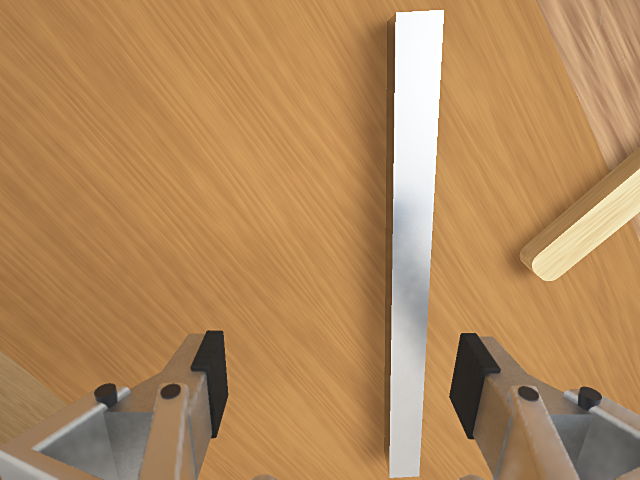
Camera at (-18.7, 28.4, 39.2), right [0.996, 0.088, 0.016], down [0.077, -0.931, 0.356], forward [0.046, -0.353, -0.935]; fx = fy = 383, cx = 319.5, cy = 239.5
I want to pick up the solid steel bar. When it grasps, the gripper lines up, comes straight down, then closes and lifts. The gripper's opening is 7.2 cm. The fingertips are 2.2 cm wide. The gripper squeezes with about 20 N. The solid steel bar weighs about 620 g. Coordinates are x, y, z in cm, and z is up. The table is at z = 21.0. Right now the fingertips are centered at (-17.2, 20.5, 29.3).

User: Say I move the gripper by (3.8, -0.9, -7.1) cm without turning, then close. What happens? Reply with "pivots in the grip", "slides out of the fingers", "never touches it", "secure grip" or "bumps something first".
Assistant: secure grip

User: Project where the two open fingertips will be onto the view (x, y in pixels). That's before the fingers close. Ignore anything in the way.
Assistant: (333, 290) and (476, 292)

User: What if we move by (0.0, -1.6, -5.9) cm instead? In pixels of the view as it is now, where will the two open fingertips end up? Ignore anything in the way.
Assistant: (252, 310) and (404, 311)

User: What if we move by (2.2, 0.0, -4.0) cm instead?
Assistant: (300, 304) and (473, 306)
